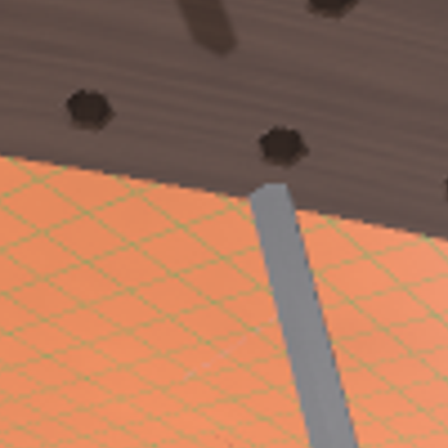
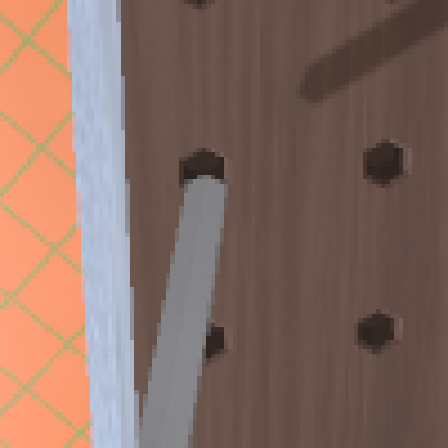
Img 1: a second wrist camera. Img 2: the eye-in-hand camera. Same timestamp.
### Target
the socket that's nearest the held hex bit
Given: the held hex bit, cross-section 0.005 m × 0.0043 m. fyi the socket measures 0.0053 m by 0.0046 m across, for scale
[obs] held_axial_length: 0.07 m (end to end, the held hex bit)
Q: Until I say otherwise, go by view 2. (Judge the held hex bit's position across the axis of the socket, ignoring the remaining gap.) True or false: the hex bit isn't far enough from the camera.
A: True
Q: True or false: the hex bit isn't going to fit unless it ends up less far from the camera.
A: False
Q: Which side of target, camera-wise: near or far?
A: Near.
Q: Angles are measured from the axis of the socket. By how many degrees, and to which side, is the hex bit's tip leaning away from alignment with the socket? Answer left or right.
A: 14 degrees, right
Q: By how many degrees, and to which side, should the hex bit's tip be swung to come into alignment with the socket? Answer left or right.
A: 14 degrees, left
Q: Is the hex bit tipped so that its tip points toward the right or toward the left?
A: Its tip points toward the right.
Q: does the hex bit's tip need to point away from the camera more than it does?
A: yes
